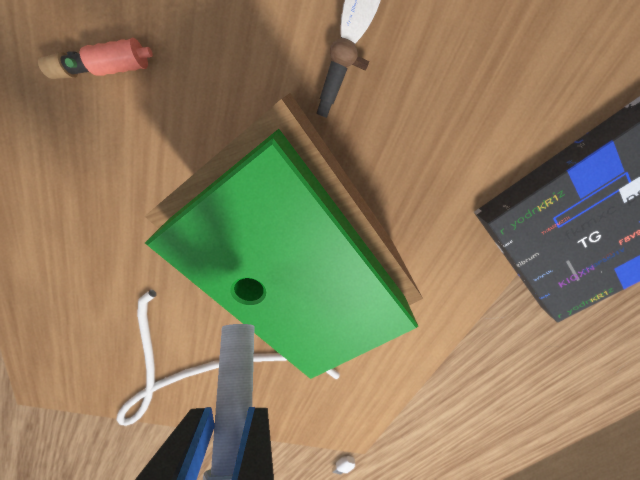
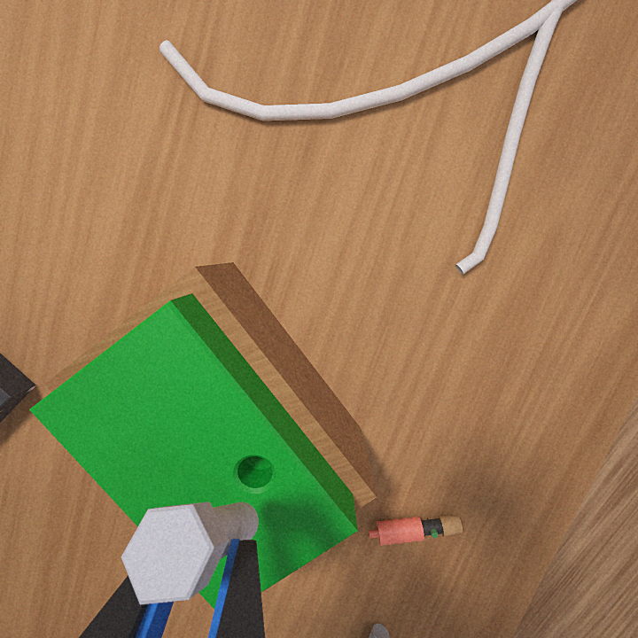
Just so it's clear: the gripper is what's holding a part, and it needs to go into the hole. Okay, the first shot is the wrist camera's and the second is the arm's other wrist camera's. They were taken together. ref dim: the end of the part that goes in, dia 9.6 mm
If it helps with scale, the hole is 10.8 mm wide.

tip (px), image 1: (238, 326)
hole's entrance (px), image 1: (248, 291)
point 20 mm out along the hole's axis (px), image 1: (236, 334)
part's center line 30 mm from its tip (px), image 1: (232, 447)
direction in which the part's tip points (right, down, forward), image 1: [-0.07, -0.89, 0.44]
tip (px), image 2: (239, 522)
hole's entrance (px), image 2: (254, 474)
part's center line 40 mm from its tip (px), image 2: (176, 548)
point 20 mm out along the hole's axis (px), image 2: (240, 521)
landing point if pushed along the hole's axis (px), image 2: (252, 479)
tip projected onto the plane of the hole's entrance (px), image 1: (249, 288)
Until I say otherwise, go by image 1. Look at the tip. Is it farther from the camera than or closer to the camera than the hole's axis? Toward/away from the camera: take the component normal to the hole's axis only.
closer
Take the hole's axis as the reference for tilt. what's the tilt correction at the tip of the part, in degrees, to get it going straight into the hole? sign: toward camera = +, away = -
-32°
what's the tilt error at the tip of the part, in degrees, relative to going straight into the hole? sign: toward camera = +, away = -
+32°
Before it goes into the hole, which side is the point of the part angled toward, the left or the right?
It's angled toward the left.
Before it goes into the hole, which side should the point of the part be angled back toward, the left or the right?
It should be angled back toward the right.
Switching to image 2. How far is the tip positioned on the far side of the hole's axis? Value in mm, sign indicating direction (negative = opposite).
1.8
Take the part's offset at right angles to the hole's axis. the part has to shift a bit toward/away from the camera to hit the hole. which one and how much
toward, 1.8 mm
